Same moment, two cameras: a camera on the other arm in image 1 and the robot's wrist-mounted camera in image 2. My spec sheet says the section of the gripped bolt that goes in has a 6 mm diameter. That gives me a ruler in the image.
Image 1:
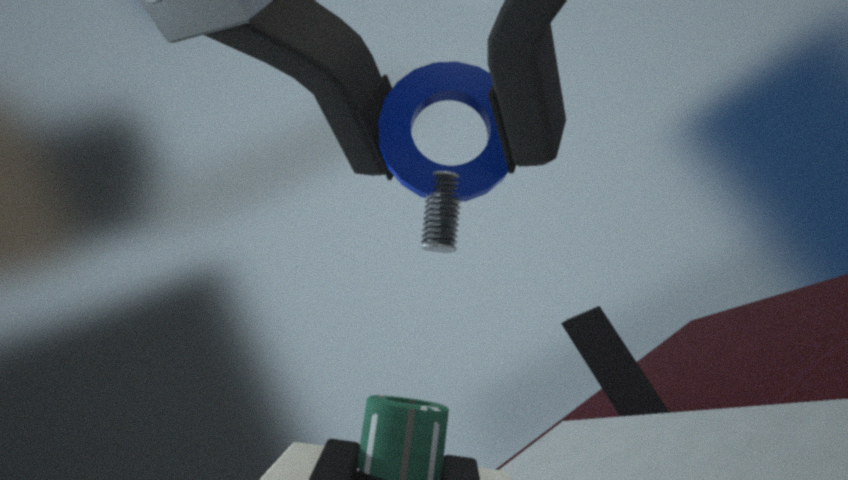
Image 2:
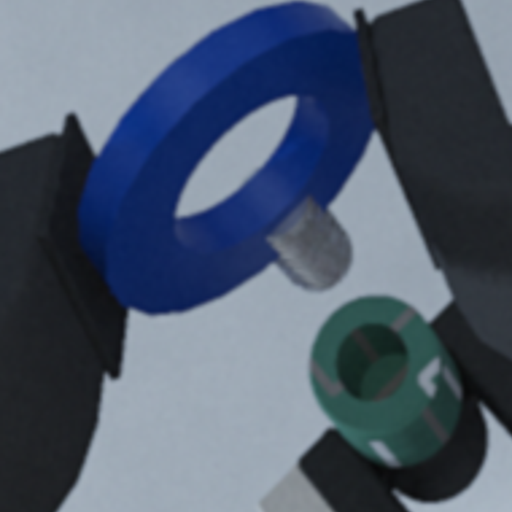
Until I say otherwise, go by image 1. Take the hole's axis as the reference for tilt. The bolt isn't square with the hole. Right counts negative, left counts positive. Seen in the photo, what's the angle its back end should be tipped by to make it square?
-2°

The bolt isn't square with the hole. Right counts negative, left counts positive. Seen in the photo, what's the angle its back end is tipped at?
2°

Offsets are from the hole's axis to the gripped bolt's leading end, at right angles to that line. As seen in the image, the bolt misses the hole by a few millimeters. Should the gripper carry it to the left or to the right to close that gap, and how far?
To the left, 1.6 mm

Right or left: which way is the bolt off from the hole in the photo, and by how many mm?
Right, 1.6 mm

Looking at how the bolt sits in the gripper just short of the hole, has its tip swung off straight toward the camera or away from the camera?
Its tip has swung 3° away from the camera.

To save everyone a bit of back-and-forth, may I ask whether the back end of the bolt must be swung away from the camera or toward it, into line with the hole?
Away

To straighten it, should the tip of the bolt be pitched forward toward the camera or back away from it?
The tip should be pitched forward toward the camera.

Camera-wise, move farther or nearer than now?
Farther
